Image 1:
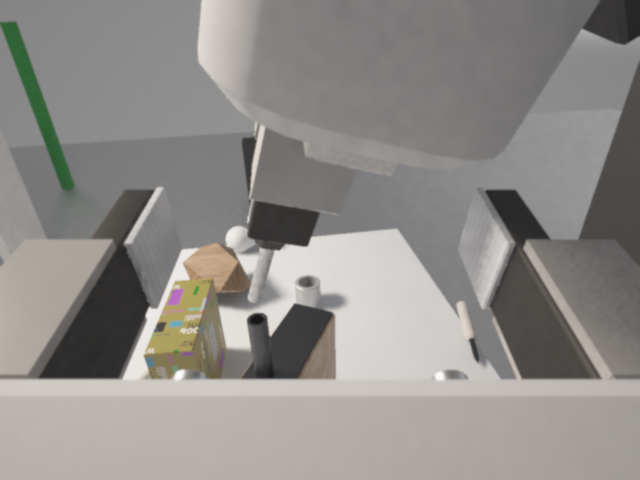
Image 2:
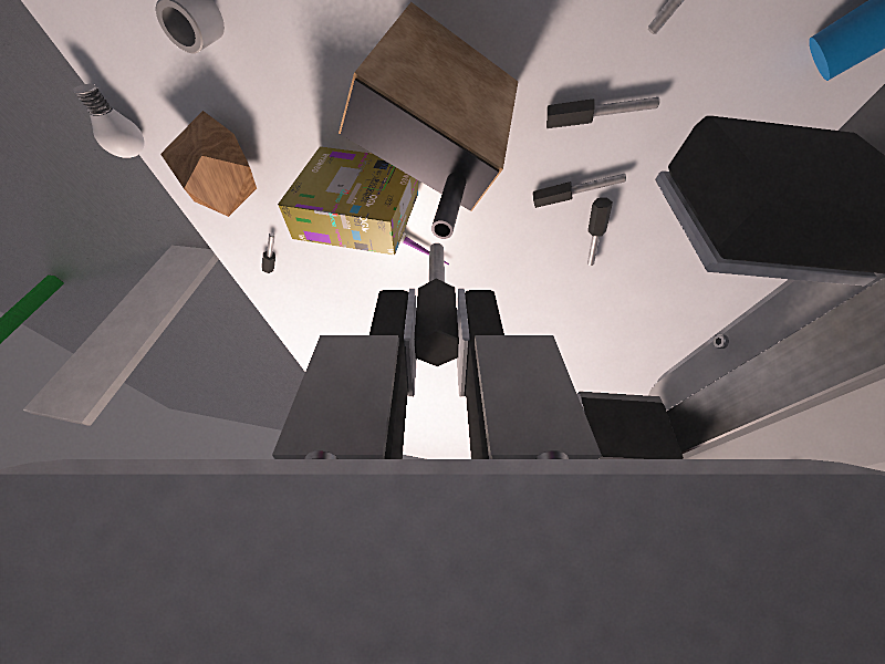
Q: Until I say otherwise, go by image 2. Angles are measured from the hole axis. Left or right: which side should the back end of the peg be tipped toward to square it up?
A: Left
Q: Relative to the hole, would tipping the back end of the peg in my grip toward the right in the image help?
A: No
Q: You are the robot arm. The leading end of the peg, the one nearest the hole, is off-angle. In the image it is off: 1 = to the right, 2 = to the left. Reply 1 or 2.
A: 2
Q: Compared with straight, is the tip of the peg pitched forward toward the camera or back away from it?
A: The tip is pitched back away from the camera.
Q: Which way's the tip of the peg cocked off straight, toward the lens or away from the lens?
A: Away
